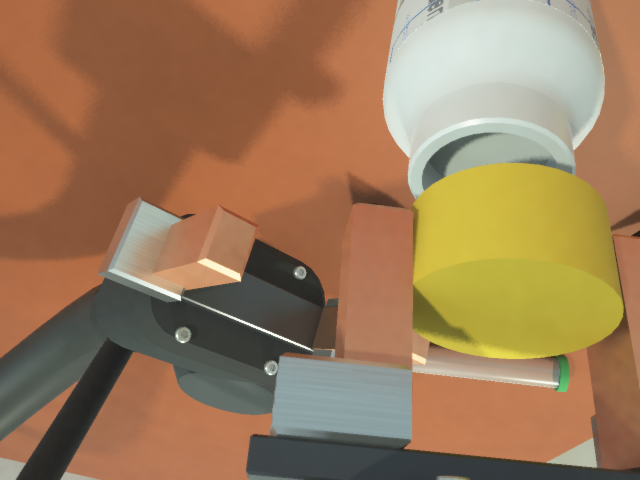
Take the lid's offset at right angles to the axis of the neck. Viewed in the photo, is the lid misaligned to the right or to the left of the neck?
Right
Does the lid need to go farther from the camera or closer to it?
Closer to the camera, by 3.2 mm.
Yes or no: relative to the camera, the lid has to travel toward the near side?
Yes
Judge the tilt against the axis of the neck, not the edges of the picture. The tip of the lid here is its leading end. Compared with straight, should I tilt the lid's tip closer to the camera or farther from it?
Farther from the camera.
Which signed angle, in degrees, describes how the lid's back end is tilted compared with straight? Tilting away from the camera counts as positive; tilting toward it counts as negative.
+2°
